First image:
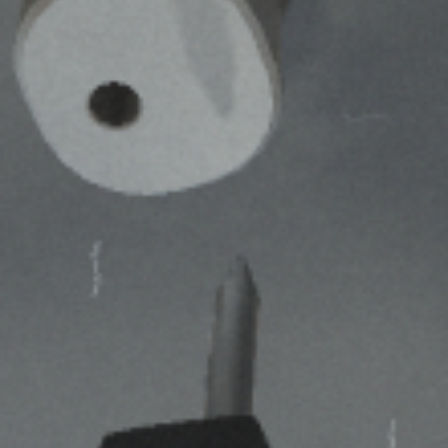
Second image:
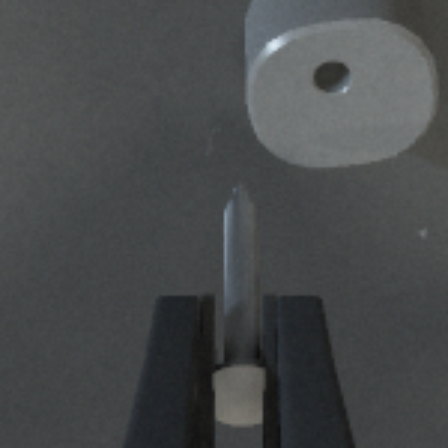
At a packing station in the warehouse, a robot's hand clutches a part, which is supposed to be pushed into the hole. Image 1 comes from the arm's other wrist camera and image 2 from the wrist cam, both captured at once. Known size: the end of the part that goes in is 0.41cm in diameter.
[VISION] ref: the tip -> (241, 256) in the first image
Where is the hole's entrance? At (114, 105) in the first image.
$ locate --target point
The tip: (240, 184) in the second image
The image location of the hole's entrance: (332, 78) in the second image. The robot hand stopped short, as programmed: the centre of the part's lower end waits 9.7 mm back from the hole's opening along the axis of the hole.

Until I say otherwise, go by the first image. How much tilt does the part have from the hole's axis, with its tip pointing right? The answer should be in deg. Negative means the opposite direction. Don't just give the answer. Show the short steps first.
Tip at (241, 256)
20 mm back along its center line: (227, 405)
If it were straight, that would be at (240, 404)
The difference has a component of 12.2 px left
At about 11.81 px/mm, that's 12.2 / 11.81 = 1.0 mm
Its tail end leans asin(1.0 / 20) = 3° that way, so its tip points right
So: 3
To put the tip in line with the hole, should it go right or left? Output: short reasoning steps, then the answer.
Tip at (241, 256), hole at (114, 105)
Gap along the axis ≈ 9.7 mm
Pushed straight in, it lands at (241, 194)
Its miss has a component of 131.2 px right
Scale that way ≈ 10.47 px/mm
Offset = 131.2 / 10.47 = 12.5 mm
So: Left
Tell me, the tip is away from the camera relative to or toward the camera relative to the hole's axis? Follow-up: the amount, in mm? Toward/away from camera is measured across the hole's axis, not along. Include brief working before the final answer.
The first image: tip at (241, 256), hole at (114, 105)
The second image: tip at (240, 184), hole at (332, 78)
Let g be the gap along the axis, d the offset away from the first image's camera, and s the offset to the right in the first image
s ≈ 12.5 mm
In the first image it looks 12.5 mm out along the axis: 0.56 g + 0.83 d - 0.06 s = 12.5
In the second image it looks 12.3 mm out along the axis: 0.56 g - 0.3 d + 0.77 s = 12.3
Solving: g = 9.8 mm, d = 9.4 mm
So: 9.4 mm away
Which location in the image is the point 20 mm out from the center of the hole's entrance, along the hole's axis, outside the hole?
(100, 238)
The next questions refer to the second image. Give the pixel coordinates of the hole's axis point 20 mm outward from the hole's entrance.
(342, 173)
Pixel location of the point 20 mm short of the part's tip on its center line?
(241, 284)
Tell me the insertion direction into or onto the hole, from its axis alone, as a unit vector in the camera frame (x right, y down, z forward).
[0.00, -0.66, 0.75]
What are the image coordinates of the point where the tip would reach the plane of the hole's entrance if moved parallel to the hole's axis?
(240, 139)
